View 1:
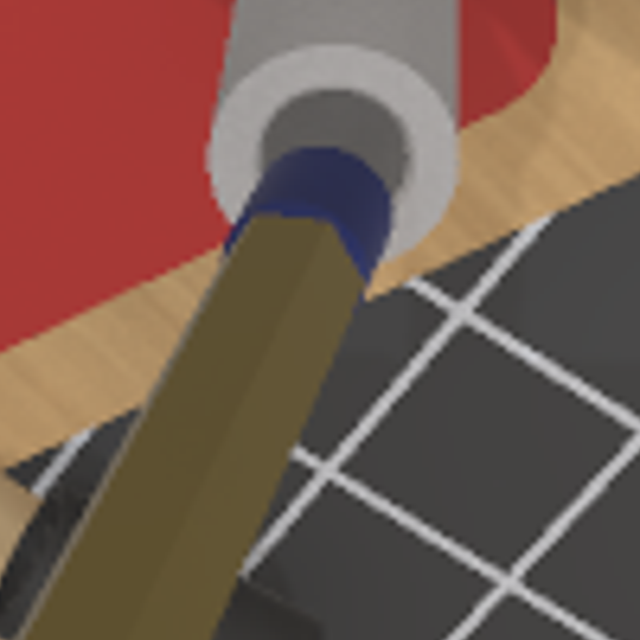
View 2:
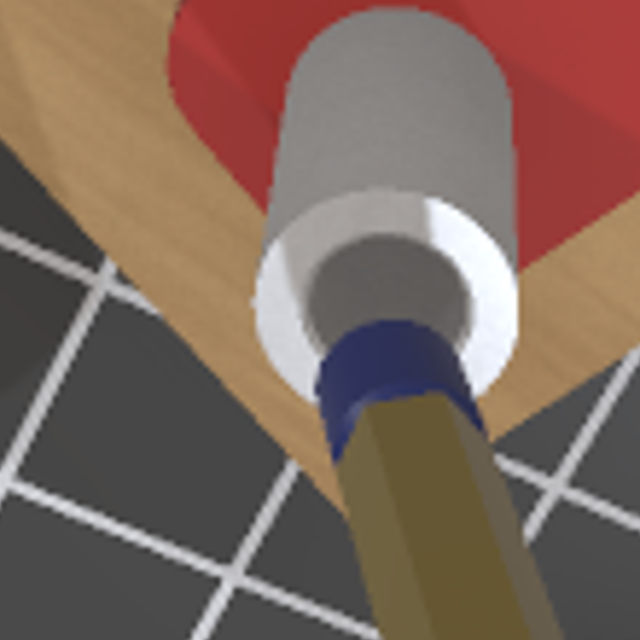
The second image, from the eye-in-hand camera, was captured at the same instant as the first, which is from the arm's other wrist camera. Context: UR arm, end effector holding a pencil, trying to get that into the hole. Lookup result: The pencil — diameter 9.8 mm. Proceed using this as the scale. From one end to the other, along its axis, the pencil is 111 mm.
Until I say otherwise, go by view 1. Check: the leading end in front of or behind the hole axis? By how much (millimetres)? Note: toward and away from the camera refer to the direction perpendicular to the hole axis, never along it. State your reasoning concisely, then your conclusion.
View 1: leading end at x=325, y=205, hole at x=332, y=161
View 2: leading end at x=388, y=380, hole at x=387, y=311
Let g be the gap along the axis, d the offset away from view 1's camera, and s the offset to the right in view 1
s ≈ -0.2 mm
In view 1 it looks 3.1 mm out along the axis: 0.42 g + 0.91 d = 3.1
In view 2 it looks 4.5 mm out along the axis: 0.43 g - 0.9 d + 0.12 s = 4.5
Solving: g = 9.0 mm, d = -0.7 mm
Answer: In front, 0.7 mm
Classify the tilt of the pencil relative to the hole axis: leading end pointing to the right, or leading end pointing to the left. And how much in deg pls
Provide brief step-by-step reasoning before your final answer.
Leading end at x=325, y=205
50 mm back along its center line: x=133, y=597
If it were straight, that would be at x=287, y=623
The difference has a component of 156.0 px to the left
At about 19.08 px/mm, that's 156.0 / 19.08 = 8.2 mm
Its rear end leans asin(8.2 / 50) = 9° that way, so its leading end points to the right
Answer: Right, 9°
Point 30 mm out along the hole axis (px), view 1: x=314, y=365
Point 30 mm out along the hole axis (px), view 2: x=374, y=526
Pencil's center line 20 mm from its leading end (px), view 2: x=435, y=526
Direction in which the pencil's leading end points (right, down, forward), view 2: [-0.30, -0.51, 0.81]
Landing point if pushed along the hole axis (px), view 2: x=392, y=321
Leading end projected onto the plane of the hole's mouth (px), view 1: x=330, y=150
